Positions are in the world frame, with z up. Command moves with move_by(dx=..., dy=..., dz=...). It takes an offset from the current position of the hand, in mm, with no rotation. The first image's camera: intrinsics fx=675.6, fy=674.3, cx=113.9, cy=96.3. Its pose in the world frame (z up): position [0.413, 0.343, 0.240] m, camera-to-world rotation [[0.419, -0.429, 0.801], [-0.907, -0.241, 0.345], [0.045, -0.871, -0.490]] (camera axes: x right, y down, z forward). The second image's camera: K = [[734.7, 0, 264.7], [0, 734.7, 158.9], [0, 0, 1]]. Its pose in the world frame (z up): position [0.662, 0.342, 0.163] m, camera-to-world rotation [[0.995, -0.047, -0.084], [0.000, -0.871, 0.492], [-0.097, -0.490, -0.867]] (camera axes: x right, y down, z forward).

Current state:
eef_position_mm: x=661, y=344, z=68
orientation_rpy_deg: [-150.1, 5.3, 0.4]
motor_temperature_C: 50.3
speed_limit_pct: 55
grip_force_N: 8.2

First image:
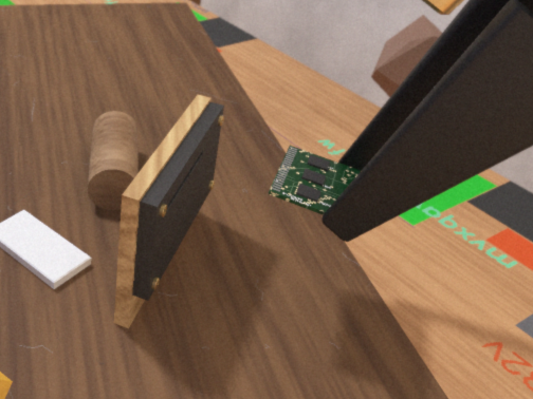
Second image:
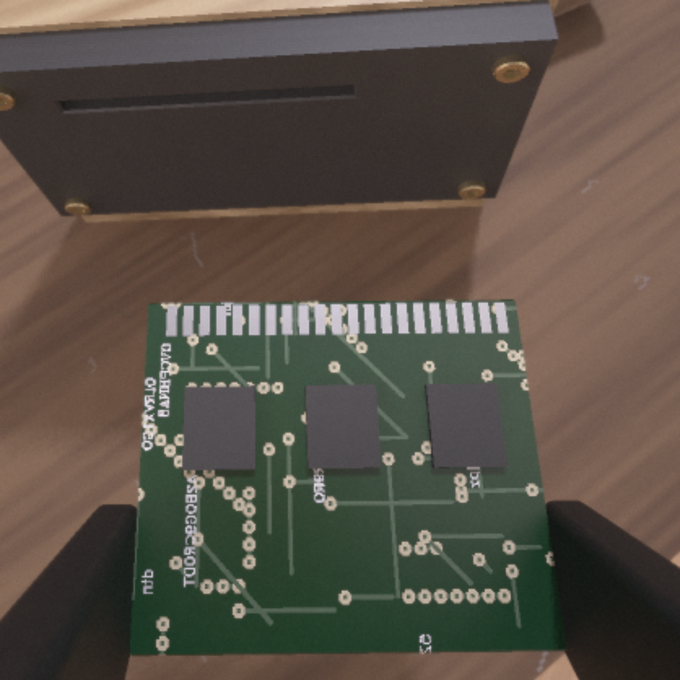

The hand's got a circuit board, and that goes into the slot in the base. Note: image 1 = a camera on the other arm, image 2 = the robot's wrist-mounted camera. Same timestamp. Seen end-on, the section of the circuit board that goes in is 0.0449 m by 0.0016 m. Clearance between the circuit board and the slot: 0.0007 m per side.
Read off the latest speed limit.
55%
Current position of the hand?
x=661, y=344, z=68
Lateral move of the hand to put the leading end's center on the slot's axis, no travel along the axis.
move_by(dx=-18, dy=0, dz=-6)
